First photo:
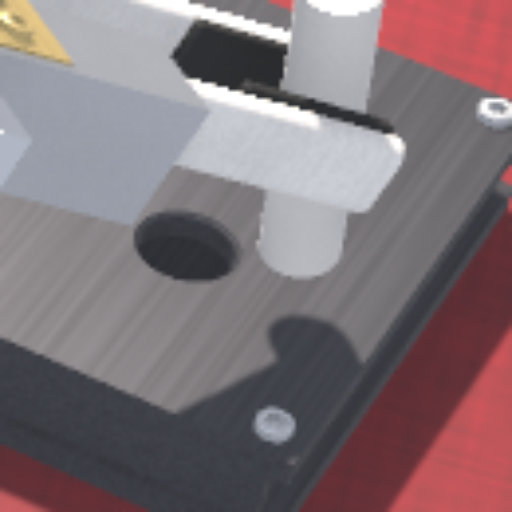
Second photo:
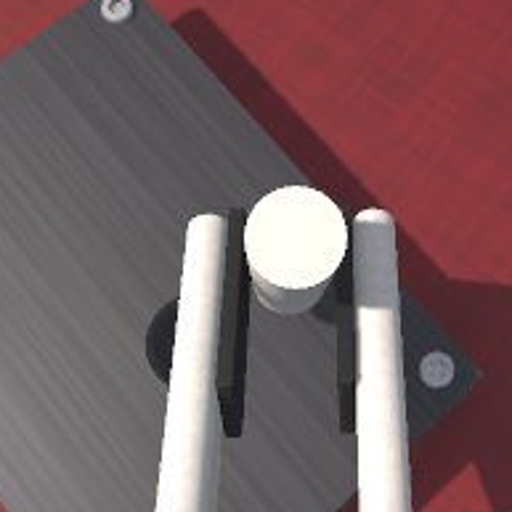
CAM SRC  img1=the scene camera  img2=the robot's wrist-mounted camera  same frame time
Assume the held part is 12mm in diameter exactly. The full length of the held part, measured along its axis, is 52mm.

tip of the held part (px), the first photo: x=299, y=247
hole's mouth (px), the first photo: x=187, y=246
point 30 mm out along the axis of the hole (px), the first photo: x=229, y=88
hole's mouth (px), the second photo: x=195, y=341
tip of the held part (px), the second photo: x=289, y=276
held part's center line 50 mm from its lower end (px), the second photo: x=295, y=238
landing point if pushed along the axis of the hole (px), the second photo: x=292, y=292
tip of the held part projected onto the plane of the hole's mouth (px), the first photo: x=282, y=306

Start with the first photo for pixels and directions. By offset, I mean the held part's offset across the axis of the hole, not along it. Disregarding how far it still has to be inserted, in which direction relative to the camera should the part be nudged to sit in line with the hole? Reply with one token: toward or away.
away

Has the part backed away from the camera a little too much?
No

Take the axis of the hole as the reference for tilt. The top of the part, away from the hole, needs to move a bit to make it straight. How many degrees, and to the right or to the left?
5° to the right

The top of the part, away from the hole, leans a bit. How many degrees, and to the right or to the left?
5° to the left

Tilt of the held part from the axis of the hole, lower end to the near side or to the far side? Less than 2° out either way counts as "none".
far side

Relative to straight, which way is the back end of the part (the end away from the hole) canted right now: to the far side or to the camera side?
Camera side

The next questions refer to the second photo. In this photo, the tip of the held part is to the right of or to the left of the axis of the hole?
right
